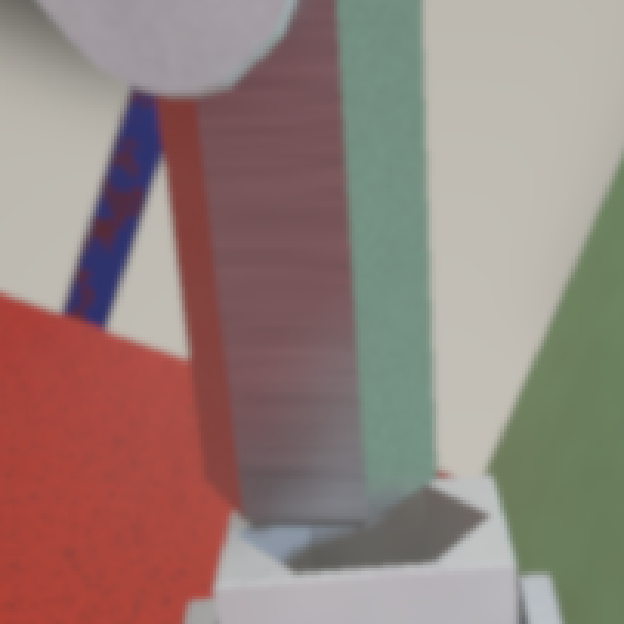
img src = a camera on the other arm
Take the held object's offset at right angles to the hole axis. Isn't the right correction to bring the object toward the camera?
Yes
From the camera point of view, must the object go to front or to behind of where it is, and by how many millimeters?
To front, 5 mm
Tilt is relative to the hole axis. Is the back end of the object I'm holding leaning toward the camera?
Yes.
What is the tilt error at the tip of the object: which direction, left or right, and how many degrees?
Left, 2°
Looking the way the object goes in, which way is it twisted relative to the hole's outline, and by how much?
Clockwise, 6°
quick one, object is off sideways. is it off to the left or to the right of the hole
to the left
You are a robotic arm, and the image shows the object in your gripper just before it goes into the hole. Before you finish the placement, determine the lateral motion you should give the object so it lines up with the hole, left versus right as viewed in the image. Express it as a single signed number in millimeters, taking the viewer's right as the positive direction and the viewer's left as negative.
+4 mm
